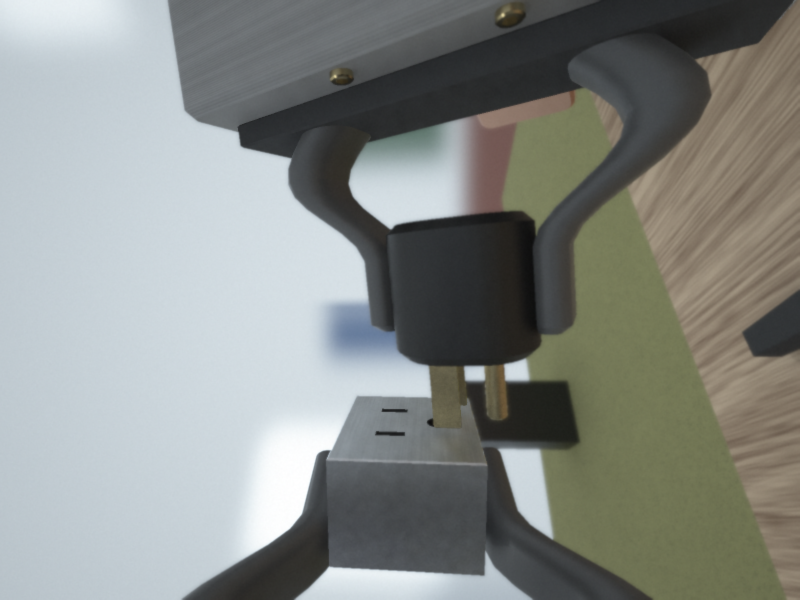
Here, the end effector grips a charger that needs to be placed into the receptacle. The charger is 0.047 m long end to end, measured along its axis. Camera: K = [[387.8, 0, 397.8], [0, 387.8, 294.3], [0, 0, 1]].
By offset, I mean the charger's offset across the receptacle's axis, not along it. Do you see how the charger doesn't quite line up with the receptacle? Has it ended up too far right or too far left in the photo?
It's ended up too far right.

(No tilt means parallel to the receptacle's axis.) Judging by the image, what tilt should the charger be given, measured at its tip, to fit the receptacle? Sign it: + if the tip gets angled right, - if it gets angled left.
-5°

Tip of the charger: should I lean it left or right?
Left.

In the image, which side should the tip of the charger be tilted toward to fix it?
Left

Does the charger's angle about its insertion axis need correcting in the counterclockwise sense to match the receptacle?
Yes.

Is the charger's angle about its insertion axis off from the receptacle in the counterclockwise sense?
No.
